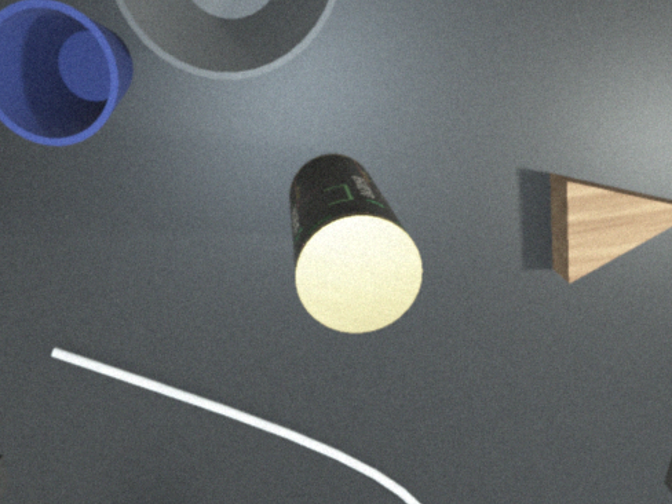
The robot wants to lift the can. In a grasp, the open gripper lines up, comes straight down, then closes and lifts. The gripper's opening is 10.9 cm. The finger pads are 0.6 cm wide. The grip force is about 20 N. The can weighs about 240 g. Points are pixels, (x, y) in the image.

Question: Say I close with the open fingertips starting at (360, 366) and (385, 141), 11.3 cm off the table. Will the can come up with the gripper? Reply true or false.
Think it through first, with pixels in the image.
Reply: Way in: clear.
The fingers overlap it by 2.1 cm from their tips.
Width at the pads: 5.1 cm
Once gripped, the pads press on it about 5° from head-on.
Weight: about 240 g
Center of mass: (342, 228), 0.9 cm horizontally from the middle of where it's gripped
The pads can hold that.
Answer: true
